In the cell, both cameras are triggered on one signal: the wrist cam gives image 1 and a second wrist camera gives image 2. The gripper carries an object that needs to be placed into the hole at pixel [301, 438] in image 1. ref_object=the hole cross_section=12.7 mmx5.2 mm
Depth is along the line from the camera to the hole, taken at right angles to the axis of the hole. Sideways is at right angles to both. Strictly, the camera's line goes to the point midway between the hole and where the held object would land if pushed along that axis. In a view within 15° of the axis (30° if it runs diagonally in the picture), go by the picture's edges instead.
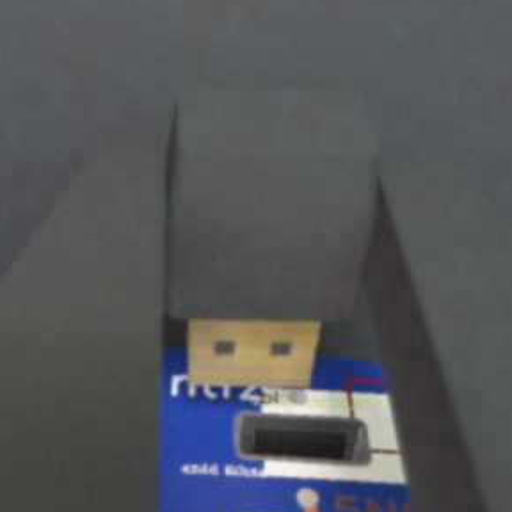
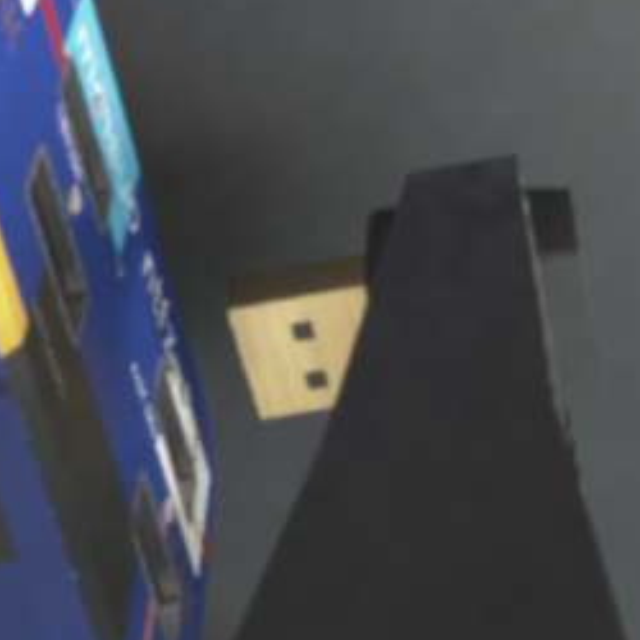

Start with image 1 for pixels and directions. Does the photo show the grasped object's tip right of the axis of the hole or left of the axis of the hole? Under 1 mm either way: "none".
left

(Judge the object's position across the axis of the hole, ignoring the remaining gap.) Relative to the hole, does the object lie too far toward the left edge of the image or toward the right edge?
It lies too far toward the left edge.

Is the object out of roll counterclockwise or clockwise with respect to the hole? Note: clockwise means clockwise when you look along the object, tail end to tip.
counterclockwise

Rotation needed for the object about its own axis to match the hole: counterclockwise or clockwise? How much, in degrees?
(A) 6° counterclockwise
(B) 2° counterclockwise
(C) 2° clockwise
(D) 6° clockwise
C

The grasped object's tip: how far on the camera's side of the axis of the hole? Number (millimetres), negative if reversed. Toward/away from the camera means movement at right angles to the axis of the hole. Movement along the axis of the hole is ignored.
-1.3

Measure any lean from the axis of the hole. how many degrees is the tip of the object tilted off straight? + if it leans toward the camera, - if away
-3°

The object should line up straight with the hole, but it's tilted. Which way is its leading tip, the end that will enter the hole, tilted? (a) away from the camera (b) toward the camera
a
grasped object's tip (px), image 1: x=246, y=370
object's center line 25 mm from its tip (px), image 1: x=268, y=167
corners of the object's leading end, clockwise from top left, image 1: x=187, y=352, x=304, y=354, x=309, y=388, x=187, y=386
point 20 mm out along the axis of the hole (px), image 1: x=328, y=292
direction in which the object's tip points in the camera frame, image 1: [0.00, 0.75, 0.66]
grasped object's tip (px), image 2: x=245, y=347
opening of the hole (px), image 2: x=175, y=440
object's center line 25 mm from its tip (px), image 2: x=535, y=297
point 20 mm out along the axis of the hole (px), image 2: x=407, y=394
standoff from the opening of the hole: 7.3 mm
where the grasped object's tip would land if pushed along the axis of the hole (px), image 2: x=161, y=364
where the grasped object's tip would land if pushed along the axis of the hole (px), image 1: x=241, y=418
